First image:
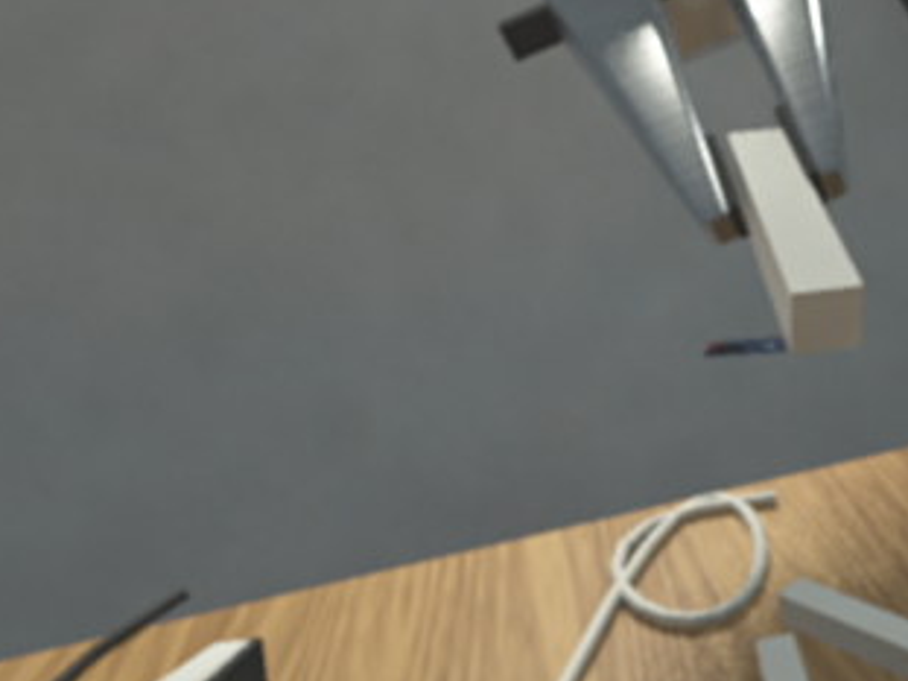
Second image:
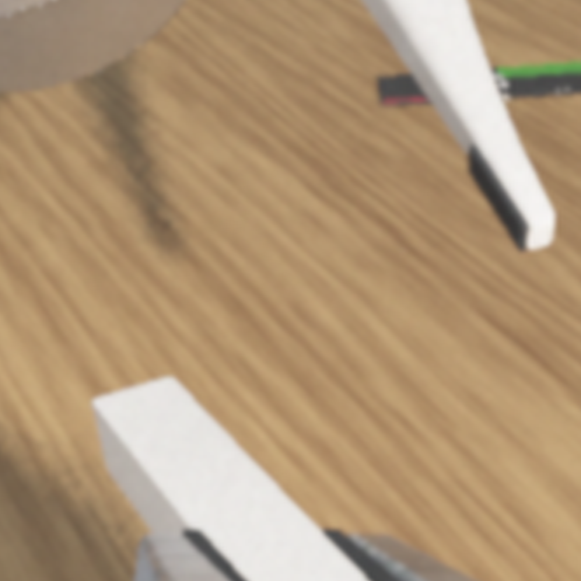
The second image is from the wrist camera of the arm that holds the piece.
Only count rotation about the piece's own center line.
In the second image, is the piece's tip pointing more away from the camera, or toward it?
Away
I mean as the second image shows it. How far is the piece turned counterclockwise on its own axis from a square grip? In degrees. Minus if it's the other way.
18.2
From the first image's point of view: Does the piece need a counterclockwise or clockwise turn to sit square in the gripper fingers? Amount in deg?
18.2 degrees counterclockwise
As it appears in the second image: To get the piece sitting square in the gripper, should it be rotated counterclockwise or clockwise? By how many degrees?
18.2 degrees clockwise
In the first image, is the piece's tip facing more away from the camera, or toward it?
Toward
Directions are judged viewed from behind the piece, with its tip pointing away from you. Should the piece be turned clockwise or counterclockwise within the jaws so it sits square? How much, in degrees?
18.2 degrees clockwise
